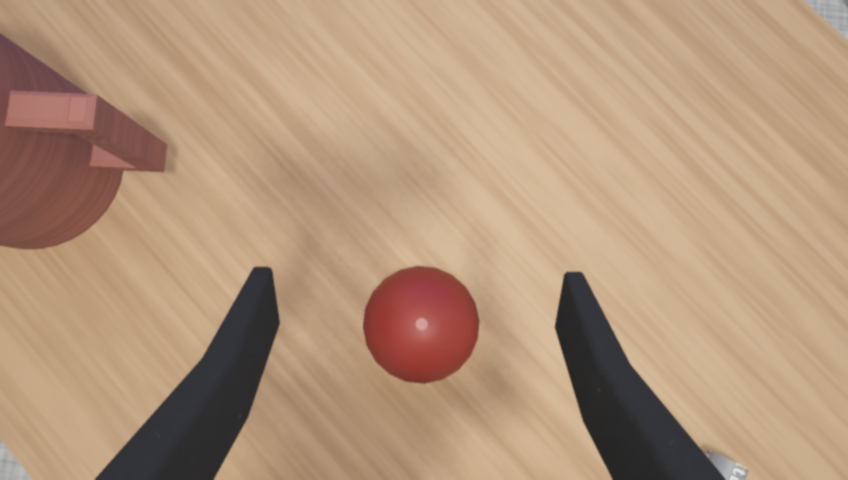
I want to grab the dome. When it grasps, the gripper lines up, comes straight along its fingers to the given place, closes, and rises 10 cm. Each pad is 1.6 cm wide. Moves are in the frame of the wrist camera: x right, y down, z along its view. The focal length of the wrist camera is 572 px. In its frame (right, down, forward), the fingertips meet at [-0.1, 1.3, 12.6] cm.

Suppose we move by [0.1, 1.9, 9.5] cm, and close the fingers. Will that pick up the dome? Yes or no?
No

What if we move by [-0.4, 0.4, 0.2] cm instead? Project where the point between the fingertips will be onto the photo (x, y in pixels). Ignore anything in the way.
[399, 317]

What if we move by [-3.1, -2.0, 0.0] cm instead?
[277, 209]

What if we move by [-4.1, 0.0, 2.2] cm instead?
[257, 290]

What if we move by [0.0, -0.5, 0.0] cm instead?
[418, 274]
